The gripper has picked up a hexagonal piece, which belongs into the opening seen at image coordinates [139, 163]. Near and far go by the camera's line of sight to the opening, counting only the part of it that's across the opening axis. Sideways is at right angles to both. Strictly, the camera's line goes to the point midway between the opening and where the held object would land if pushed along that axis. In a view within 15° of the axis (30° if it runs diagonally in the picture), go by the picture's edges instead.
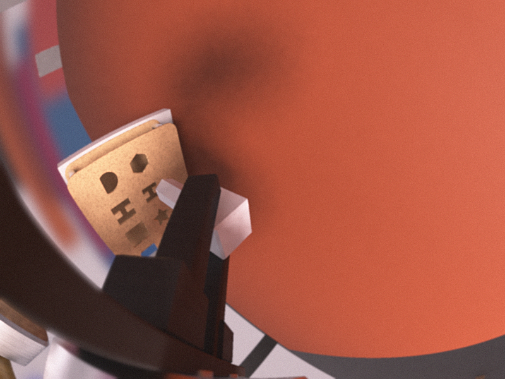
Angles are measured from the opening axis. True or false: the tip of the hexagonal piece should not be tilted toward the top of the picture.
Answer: False

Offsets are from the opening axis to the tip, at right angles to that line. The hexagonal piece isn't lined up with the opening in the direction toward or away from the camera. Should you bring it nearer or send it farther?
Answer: Nearer

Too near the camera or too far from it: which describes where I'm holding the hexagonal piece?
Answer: Too far from it.

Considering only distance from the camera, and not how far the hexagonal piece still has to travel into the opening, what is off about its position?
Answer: It is too far from the camera

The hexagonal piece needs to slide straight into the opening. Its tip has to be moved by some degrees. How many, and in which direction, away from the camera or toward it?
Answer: 3 degrees, toward the camera.

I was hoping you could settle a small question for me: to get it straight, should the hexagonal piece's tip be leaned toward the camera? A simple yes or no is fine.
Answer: Yes

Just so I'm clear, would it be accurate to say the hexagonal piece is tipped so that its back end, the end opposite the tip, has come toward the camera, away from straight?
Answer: Yes

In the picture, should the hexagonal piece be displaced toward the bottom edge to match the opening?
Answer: No

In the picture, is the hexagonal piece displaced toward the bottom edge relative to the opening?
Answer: Yes
